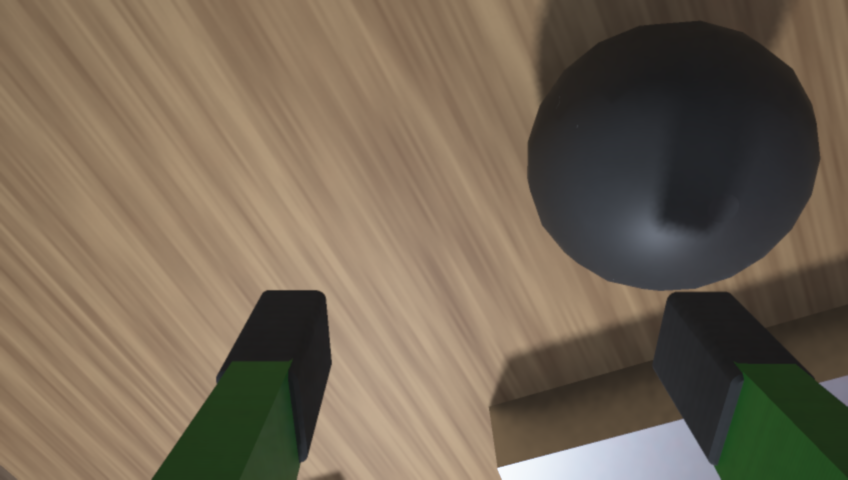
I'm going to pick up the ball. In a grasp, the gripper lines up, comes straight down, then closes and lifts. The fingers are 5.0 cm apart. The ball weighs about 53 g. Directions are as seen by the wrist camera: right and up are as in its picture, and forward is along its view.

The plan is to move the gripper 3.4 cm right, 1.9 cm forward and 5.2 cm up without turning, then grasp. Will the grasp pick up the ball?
No.

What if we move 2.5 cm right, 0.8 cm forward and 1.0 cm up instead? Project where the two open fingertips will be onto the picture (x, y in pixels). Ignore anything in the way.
(487, 260) and (788, 261)

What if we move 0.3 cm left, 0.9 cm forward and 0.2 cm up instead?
(322, 309) and (618, 310)
